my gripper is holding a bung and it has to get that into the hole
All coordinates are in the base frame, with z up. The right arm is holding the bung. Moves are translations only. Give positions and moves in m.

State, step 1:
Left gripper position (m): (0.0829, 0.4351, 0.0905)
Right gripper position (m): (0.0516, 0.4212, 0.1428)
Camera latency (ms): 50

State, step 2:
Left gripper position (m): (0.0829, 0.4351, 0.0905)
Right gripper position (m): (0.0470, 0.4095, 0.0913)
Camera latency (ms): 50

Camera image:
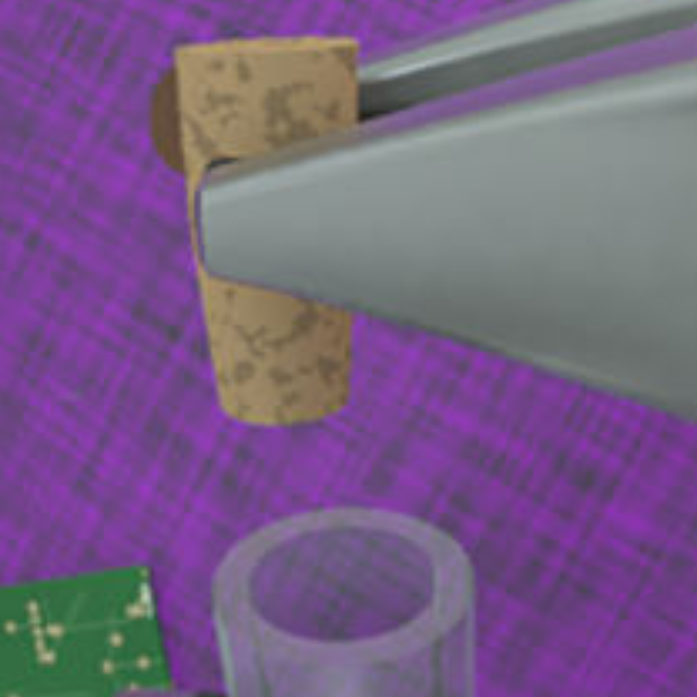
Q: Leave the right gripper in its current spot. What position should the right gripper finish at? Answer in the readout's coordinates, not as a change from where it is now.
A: (0.0470, 0.4095, 0.0913)
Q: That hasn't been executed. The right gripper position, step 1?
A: (0.0516, 0.4212, 0.1428)
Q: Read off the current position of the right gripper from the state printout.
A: (0.0470, 0.4095, 0.0913)
